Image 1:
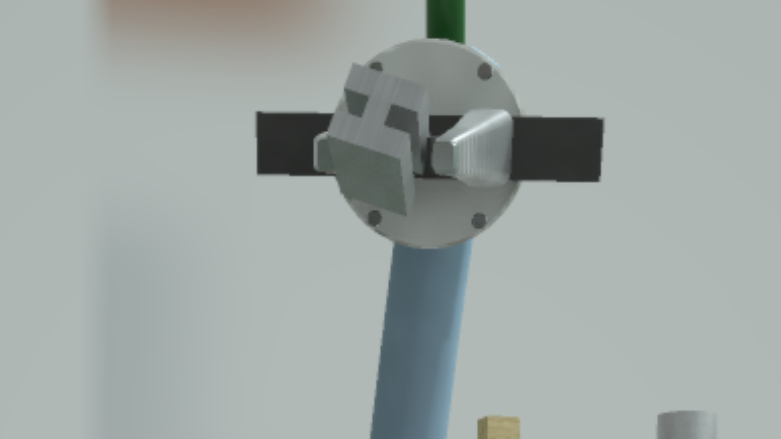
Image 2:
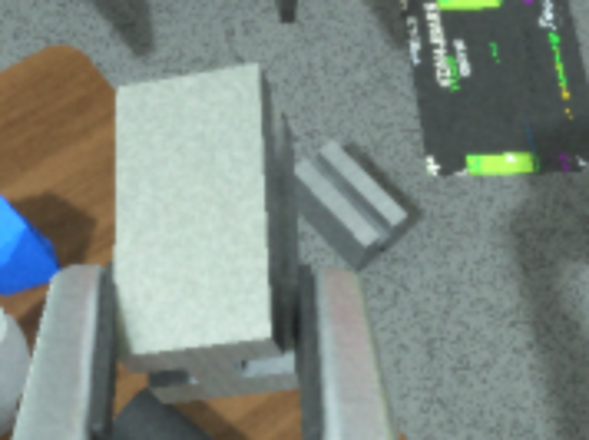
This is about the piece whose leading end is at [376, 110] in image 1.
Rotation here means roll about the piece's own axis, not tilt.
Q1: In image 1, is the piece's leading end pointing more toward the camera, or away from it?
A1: Toward
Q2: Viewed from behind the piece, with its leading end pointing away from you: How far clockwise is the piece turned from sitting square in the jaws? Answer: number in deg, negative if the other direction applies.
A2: -17
